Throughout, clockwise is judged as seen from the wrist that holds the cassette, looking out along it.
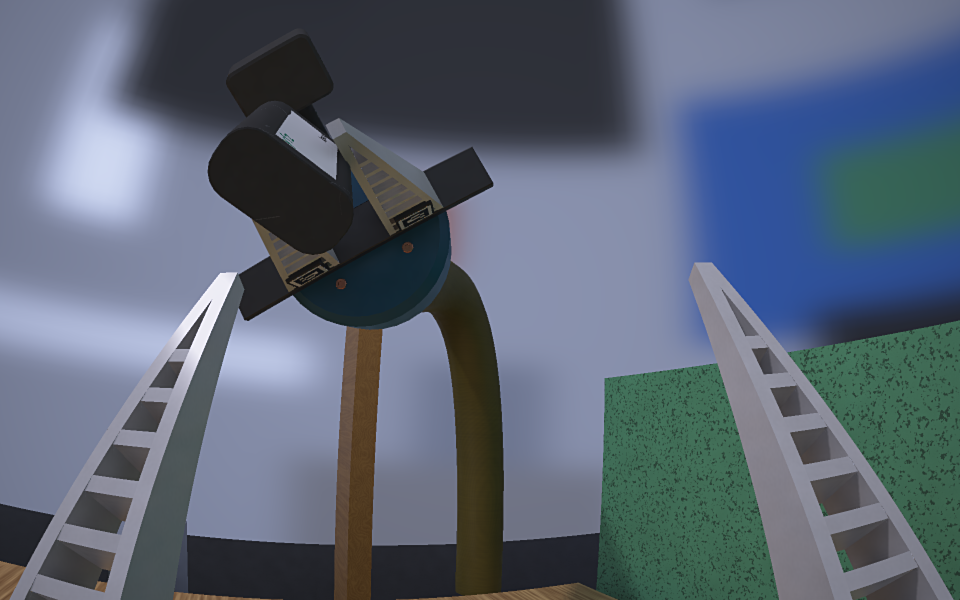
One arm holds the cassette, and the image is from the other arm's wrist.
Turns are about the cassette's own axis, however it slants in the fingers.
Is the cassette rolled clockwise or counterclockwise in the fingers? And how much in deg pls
24° clockwise
